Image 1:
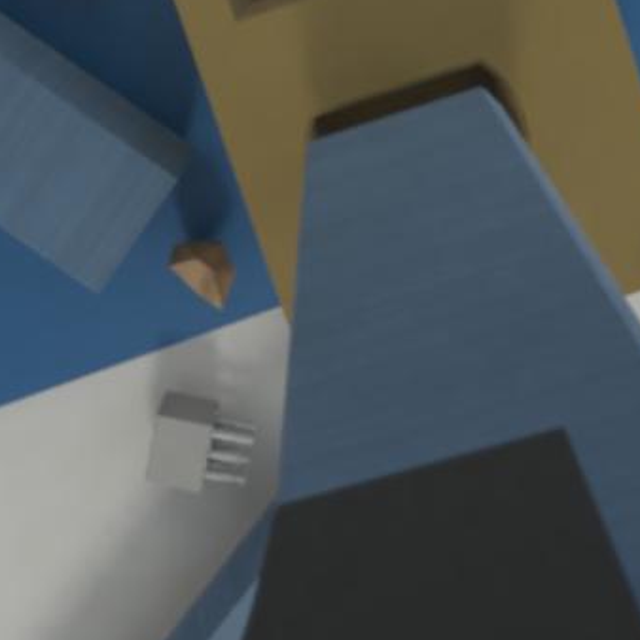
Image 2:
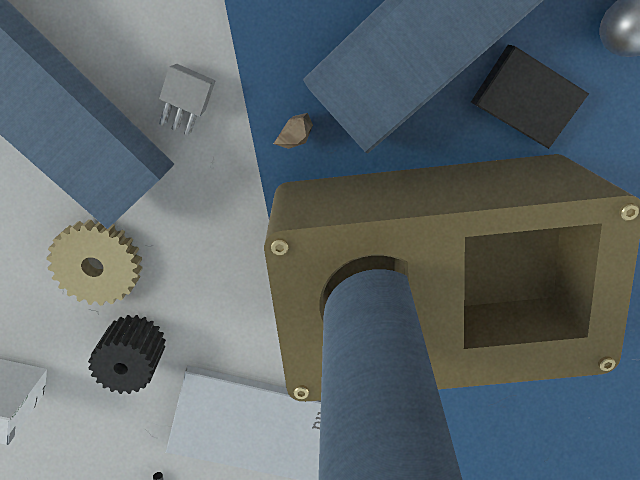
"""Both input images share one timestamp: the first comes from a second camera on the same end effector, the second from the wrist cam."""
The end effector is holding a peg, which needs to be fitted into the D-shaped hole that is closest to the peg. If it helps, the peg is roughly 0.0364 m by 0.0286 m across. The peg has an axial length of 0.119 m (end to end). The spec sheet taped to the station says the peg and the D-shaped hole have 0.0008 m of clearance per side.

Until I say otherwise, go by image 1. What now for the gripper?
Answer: Swing the peg's back end 2 deg nearer to the camera, pivoting on its tip. Move the peg 1 mm to the right. Then guide it straight in.
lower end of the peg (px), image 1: x=413, y=172
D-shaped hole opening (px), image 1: x=416, y=150
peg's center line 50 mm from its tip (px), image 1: x=449, y=315
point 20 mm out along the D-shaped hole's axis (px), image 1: x=425, y=185
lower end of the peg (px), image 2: x=377, y=317
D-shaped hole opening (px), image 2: x=375, y=304
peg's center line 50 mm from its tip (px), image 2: x=393, y=426
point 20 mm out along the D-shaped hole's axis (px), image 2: x=382, y=336
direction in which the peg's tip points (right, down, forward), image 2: [0.02, -0.41, 0.91]
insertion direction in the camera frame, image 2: [-0.02, -0.40, 0.91]
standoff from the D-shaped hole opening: 10 mm
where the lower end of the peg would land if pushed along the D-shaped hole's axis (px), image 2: x=374, y=301
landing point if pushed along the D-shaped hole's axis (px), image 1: x=409, y=154
